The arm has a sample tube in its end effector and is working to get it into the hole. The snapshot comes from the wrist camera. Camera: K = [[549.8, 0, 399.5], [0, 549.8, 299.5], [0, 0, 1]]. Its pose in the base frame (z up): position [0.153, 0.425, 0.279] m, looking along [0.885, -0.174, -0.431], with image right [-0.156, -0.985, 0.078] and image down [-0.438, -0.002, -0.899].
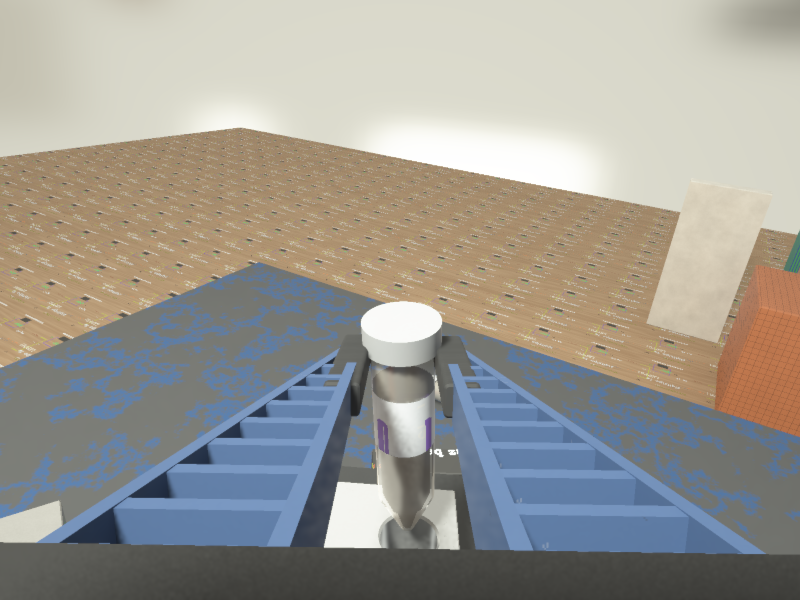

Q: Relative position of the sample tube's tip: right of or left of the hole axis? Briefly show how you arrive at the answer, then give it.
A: Tip at (407, 525), hole at (409, 536)
Gap along the axis ≈ 0.4 mm
Pushed straight in, it lands at (407, 526)
Its miss has a component of 3.2 px left
Scale that way ≈ 3.25 px/mm
Offset = 3.2 / 3.25 = 1.0 mm
Answer: left
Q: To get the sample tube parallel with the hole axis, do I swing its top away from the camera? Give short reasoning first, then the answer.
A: Tip at (407, 525)
50 mm back along its center line: (403, 396)
If it were straight, that would be at (422, 392)
The difference has a component of 5.7 px towards the camera
At about 2.16 px/mm, that's 5.7 / 2.16 = 2.6 mm
Its top leans asin(2.6 / 50) = 3° that way, so its tip points away from the camera
Answer: yes
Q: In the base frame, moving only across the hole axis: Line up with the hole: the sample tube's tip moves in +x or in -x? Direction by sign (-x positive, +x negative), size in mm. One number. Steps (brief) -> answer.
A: Move right ≈ 1.0 mm, along [-0.26, -0.97, 0.00]
Move away from the camera ≈ -3.8 mm, along [0.97, -0.26, 0.00]
x: 1.0 × -0.26 + -3.8 × 0.97 = -3.9 mm
Answer: 3.9
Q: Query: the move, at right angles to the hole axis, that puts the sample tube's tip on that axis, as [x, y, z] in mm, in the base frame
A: [-3.9, 0.0, 0.0]
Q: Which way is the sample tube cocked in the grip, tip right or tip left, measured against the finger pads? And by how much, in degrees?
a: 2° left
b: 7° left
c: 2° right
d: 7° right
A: c
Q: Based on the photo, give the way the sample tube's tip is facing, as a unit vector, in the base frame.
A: [0.03, -0.11, -0.99]
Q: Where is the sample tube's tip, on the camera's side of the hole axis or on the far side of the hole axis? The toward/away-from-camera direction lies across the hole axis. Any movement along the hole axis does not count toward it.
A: far side
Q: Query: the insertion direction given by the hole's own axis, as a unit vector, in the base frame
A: [0.00, 0.00, -1.00]
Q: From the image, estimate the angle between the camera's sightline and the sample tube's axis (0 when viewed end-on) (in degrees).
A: 40°
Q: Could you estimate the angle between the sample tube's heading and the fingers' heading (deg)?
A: 72°
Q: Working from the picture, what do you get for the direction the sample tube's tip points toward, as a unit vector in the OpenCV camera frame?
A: [0.03, 0.88, 0.47]
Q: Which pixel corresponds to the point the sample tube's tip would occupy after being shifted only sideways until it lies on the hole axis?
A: (409, 535)
